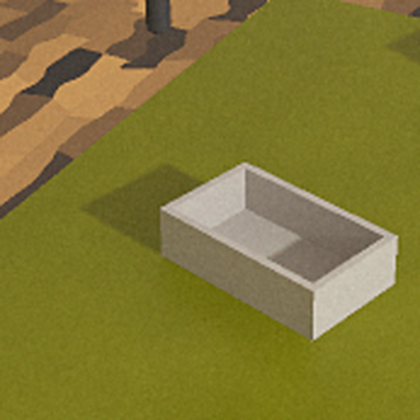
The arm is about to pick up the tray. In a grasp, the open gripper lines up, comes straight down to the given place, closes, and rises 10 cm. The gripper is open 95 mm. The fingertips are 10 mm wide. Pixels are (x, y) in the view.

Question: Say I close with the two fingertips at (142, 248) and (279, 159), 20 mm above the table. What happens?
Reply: It's held firmly, and lifts cleanly.
